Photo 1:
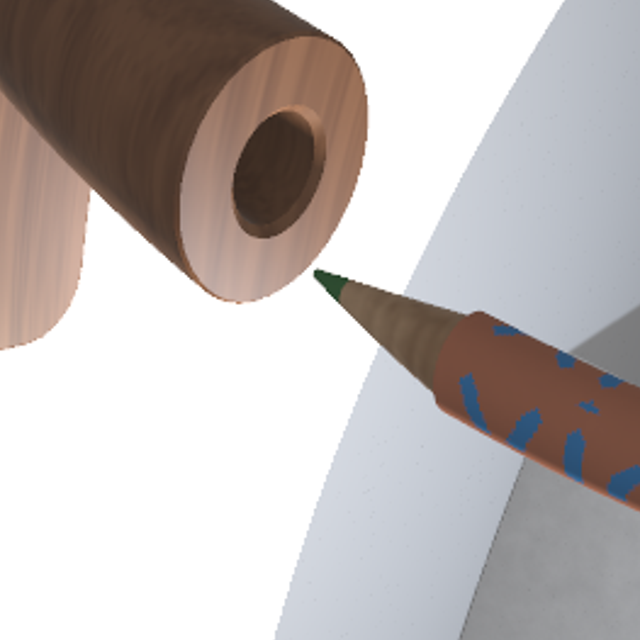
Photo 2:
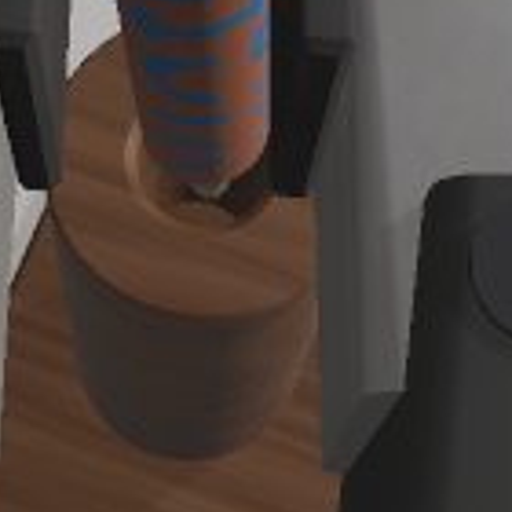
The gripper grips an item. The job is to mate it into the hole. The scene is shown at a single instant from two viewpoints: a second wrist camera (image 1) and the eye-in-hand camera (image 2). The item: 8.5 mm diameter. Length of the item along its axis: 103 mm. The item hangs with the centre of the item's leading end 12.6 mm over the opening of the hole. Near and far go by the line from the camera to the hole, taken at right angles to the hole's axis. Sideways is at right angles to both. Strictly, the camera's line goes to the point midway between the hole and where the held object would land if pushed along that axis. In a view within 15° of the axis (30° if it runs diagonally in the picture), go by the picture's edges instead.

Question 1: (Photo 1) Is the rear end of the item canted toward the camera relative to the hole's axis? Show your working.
If it were straight, the item would be seen about 55° from end-on
It's seen about 52° from end-on
Its rear end leans 55 - 52 = 3° toward the camera, so its leading end points away from the camera
Answer: yes
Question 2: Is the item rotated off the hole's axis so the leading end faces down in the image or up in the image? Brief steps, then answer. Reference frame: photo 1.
Leading end at x=315, y=273
20 mm back along its center line: x=498, y=380
If it were straight, that would be at x=500, y=389
The difference has a component of 7.3 px up in the image
At about 12.76 px/mm, that's 7.3 / 12.76 = 0.6 mm
Its rear end leans asin(0.6 / 20) = 2° that way, so its leading end points down in the image
Answer: down
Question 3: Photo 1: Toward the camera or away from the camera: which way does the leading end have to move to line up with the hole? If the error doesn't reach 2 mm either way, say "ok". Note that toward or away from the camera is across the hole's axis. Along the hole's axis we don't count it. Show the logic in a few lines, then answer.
Photo 1: leading end at x=315, y=273, hole at x=280, y=172
Photo 2: leading end at x=210, y=197, hole at x=203, y=156
Let g be the gap along the axis, d the offset away from photo 1's camera, and s the offset downward in photo 1
s ≈ 5.6 mm
In photo 1 it looks 6.5 mm out along the axis: 0.78 g + 0.63 d - 0.02 s = 6.5
In photo 2 it looks 0.8 mm across the axis (right is positive): 0.68 d + 0.73 s = 0.8
Solving: g = 12.4 mm, d = -4.8 mm
Answer: away
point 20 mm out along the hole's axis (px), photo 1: x=430, y=270
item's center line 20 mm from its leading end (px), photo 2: x=202, y=106
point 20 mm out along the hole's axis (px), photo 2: x=211, y=67
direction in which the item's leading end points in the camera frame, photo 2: [0.06, 0.46, 0.89]
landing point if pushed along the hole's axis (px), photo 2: x=206, y=244
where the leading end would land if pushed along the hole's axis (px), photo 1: x=225, y=206
